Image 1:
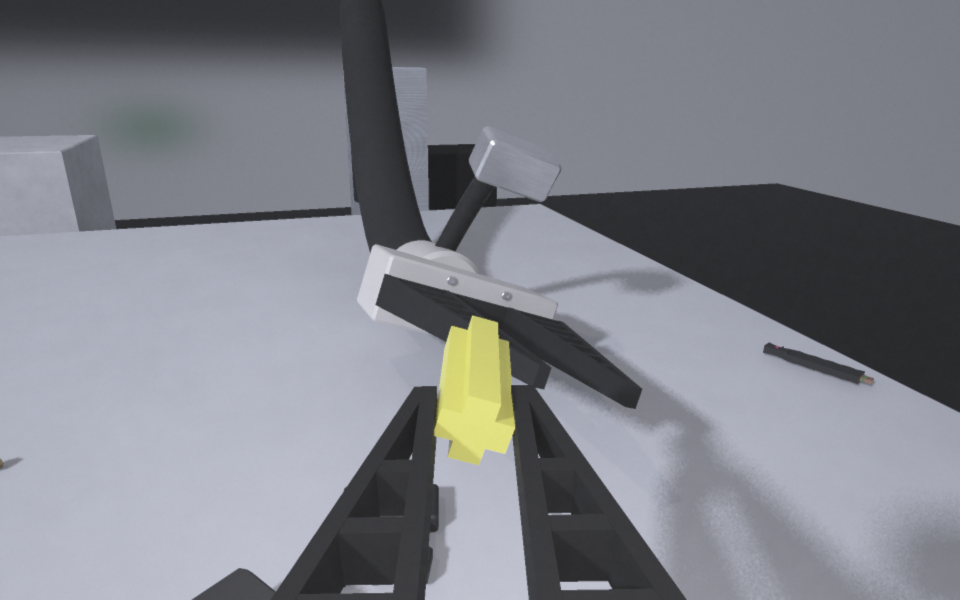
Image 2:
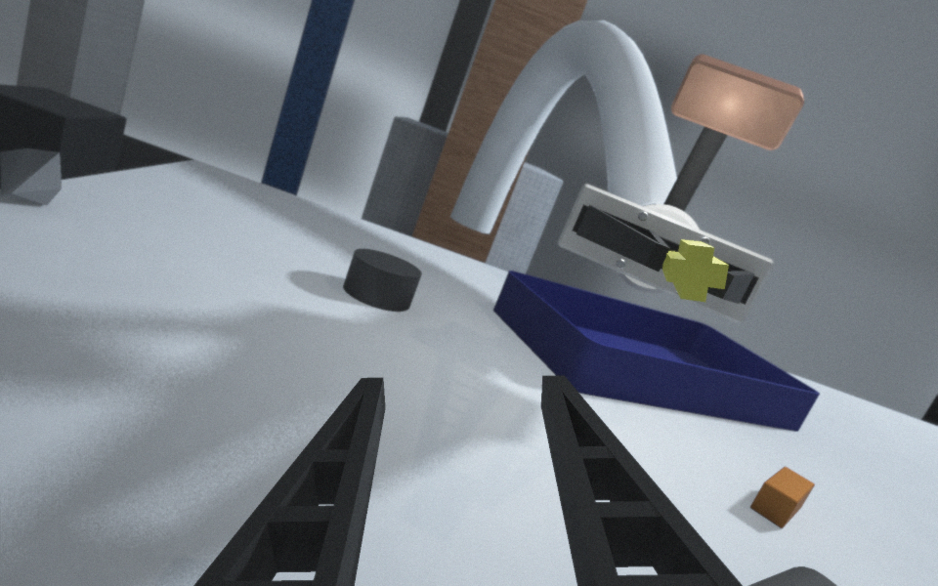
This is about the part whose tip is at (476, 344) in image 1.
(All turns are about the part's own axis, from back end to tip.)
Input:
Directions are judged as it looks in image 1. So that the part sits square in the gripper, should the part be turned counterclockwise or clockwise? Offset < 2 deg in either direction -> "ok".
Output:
counterclockwise
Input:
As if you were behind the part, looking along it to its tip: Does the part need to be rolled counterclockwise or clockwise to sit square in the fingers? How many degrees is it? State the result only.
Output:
counterclockwise, 17 deg
